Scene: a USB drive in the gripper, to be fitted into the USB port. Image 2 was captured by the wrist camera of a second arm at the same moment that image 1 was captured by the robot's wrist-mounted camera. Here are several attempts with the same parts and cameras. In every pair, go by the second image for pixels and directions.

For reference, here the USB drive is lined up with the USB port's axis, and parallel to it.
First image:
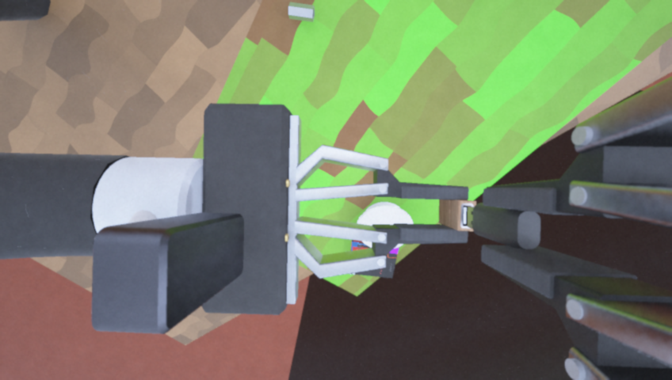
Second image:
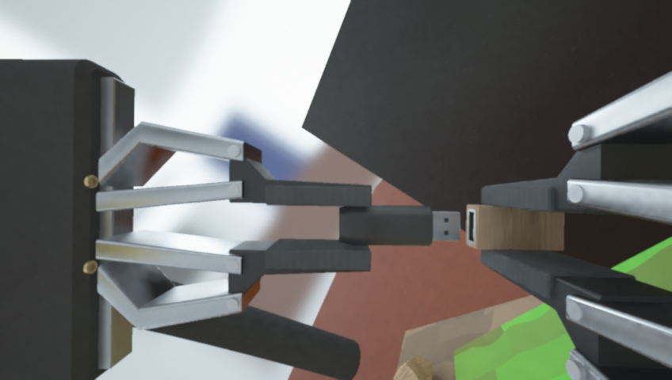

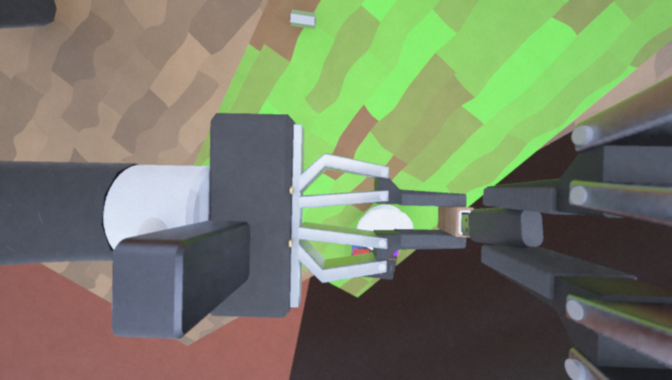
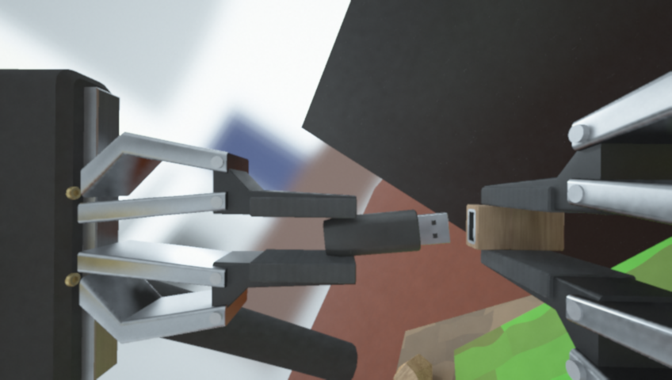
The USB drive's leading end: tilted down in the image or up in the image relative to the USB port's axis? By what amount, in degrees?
up, 6°

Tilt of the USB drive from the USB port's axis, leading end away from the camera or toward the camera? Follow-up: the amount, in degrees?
toward, 6°

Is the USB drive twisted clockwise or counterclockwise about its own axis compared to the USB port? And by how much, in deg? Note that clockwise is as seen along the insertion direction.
counterclockwise, 1°

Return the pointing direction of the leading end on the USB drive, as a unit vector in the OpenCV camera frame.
[0.99, -0.10, -0.11]

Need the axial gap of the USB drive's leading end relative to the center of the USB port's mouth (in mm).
12.0 mm

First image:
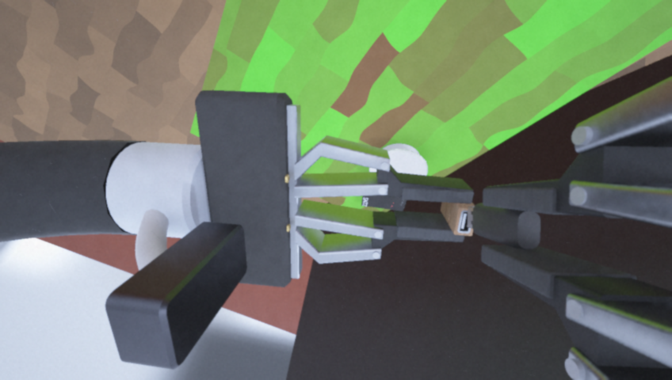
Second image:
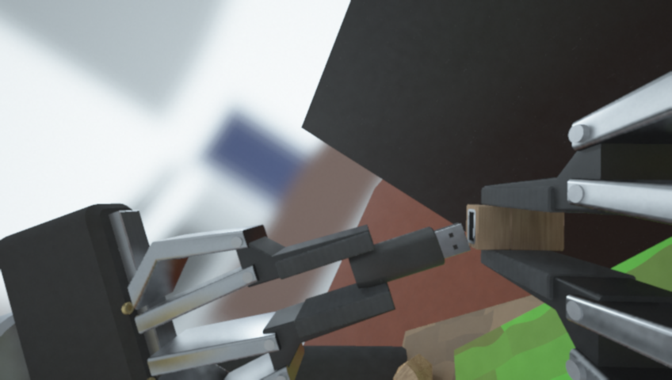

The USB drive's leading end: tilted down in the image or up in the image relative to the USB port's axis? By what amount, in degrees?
up, 19°

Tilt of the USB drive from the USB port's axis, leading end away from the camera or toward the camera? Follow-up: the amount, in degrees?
toward, 7°

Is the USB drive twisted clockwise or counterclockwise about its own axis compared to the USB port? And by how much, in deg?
counterclockwise, 2°

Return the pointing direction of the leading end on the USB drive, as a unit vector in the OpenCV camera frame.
[0.94, -0.33, -0.08]

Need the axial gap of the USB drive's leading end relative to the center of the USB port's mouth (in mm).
2.2 mm
